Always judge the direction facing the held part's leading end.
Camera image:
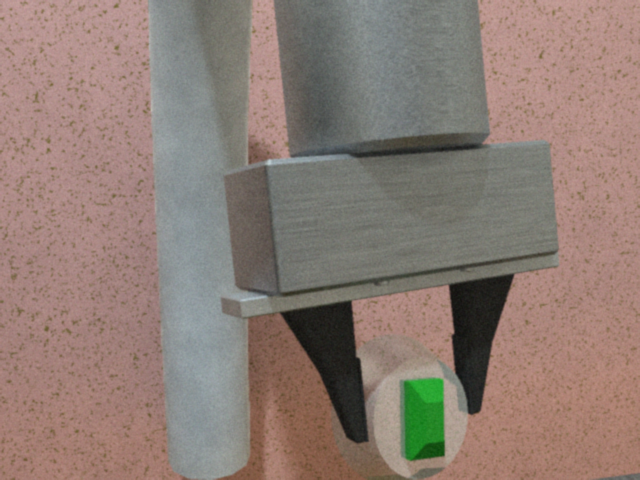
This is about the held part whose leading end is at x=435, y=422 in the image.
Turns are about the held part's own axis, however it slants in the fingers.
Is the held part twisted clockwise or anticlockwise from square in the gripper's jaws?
Clockwise
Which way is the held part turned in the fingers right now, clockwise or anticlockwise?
Clockwise
